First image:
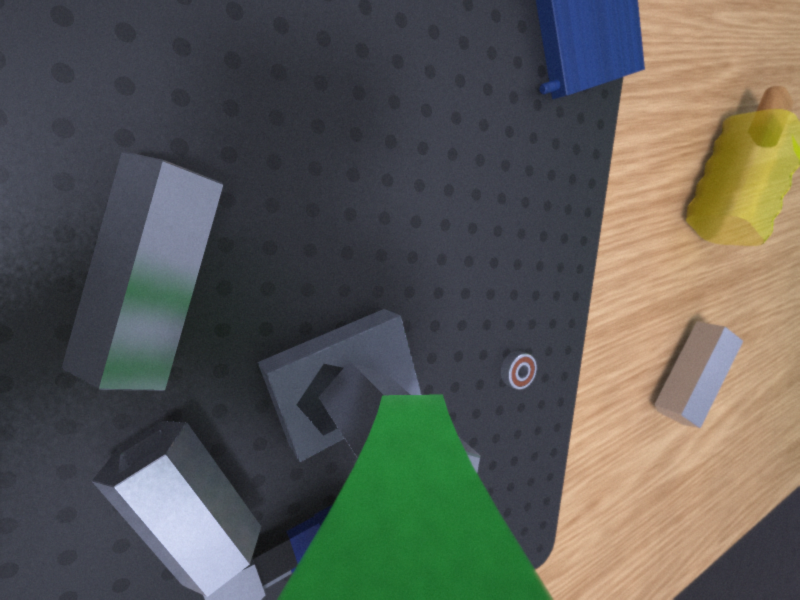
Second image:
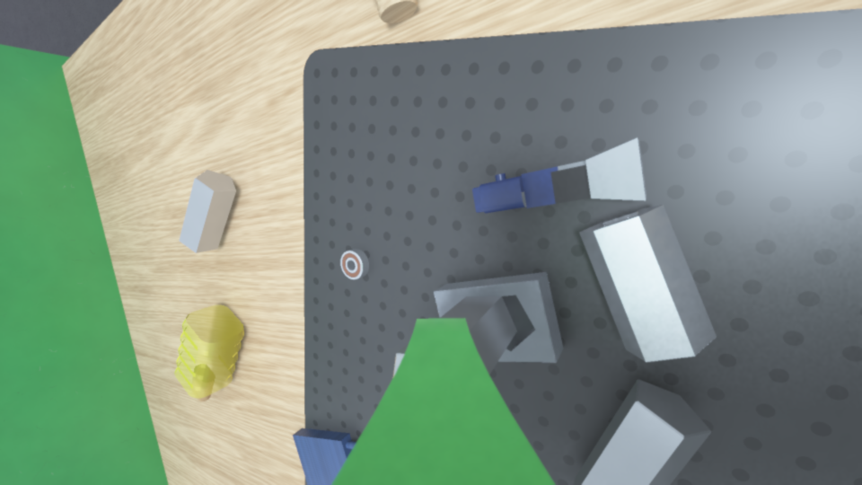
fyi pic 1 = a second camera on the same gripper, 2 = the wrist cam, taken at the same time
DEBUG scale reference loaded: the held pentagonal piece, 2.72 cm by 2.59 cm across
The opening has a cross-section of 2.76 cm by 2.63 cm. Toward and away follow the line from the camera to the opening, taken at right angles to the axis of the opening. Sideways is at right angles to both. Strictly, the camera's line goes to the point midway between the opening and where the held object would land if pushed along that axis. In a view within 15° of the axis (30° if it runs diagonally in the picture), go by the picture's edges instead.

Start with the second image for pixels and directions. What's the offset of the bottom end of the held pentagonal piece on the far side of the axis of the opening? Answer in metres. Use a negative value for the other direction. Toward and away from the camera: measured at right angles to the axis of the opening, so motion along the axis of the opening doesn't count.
+0.0047
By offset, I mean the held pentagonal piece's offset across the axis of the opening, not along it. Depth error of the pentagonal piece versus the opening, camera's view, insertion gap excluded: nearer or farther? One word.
farther
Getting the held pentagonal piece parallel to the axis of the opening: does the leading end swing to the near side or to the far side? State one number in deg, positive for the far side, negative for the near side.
-4
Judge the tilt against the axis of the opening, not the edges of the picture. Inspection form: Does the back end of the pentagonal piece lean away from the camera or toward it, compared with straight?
The back end leans 4° toward the camera.
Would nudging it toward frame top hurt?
Yes
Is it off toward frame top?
Yes
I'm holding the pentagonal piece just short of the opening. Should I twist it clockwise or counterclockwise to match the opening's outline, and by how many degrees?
Counterclockwise, 6 degrees.
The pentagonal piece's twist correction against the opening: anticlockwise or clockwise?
The twist correction is anticlockwise.
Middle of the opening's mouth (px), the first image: (335, 398)
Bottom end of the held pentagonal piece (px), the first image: (355, 396)
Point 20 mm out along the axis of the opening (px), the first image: (357, 419)
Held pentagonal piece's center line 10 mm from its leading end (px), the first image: (365, 406)
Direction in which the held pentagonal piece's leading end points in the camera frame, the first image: [-0.41, -0.19, 0.89]
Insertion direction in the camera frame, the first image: [-0.48, -0.16, 0.86]
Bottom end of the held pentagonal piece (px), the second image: (487, 320)
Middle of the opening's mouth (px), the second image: (503, 321)
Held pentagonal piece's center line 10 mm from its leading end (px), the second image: (479, 328)
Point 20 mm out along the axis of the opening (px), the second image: (486, 338)
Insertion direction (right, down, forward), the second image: [0.52, -0.18, 0.84]
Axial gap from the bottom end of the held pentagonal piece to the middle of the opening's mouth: 0.0022 m
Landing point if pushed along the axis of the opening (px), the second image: (488, 318)
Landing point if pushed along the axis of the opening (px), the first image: (353, 394)
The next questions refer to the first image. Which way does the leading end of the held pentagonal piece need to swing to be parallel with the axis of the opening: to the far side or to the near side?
Near side
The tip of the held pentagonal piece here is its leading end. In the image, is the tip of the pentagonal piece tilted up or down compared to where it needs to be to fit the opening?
up
